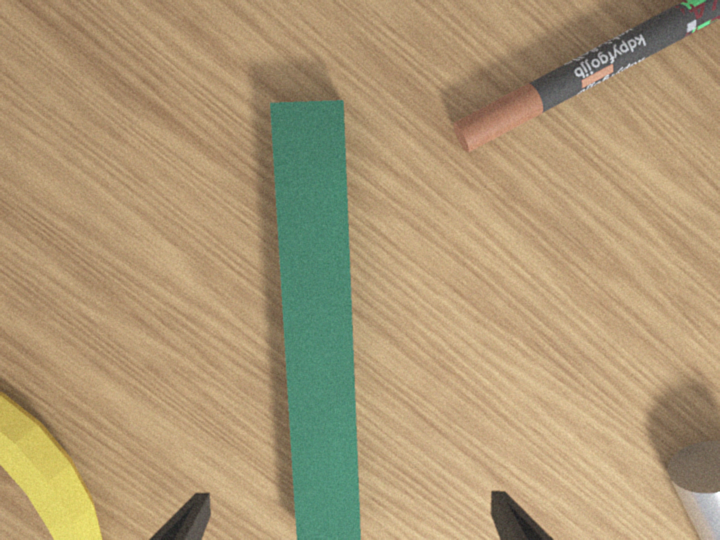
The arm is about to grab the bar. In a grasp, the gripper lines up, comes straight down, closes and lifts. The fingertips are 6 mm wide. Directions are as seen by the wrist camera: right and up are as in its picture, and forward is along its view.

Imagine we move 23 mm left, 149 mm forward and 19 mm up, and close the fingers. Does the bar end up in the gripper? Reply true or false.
true
